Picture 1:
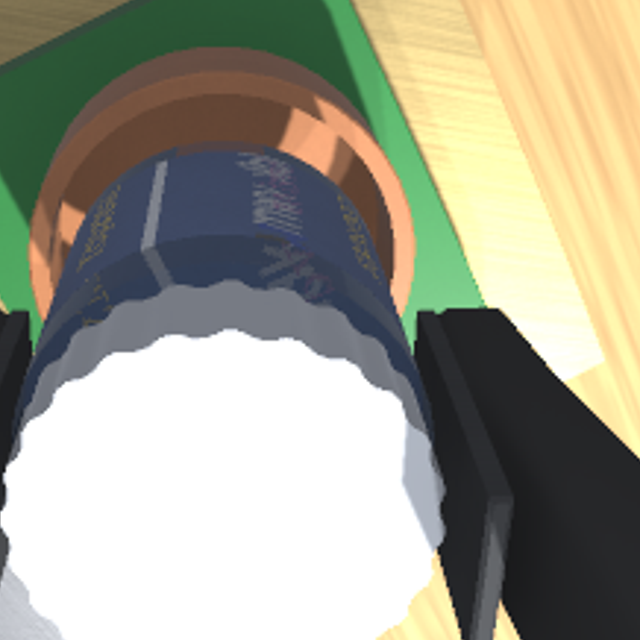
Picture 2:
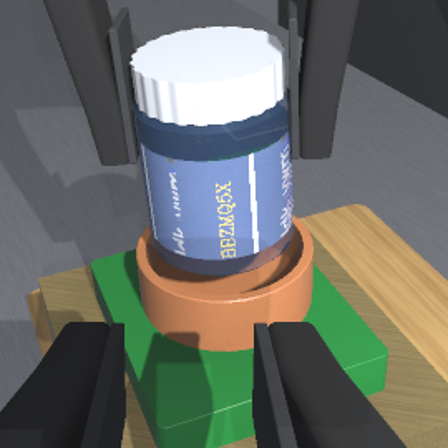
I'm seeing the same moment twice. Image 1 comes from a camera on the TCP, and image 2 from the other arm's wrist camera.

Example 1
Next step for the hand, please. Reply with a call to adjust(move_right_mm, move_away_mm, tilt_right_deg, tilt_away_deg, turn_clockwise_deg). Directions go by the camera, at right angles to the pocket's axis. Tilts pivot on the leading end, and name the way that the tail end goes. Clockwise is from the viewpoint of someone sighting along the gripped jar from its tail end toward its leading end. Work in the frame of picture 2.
adjust(0.2, 1.9, 2, 0, 0)
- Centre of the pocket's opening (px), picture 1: (222, 263)
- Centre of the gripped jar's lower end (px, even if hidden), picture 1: (223, 287)
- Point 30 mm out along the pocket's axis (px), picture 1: (229, 350)
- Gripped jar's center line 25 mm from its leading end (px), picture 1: (223, 361)
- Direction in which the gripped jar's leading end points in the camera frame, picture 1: [0.00, -0.24, 0.97]
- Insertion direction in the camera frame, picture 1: [-0.03, -0.25, 0.97]
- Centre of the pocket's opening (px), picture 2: (223, 244)
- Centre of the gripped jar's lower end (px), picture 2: (222, 236)
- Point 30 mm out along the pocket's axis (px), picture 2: (220, 166)
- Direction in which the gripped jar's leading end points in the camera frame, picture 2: [0.09, 0.84, 0.53]
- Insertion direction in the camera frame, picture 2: [0.07, 0.84, 0.53]
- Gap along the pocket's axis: 4.6 mm
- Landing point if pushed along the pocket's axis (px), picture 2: (223, 247)
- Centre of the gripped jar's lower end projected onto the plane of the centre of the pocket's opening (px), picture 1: (222, 275)
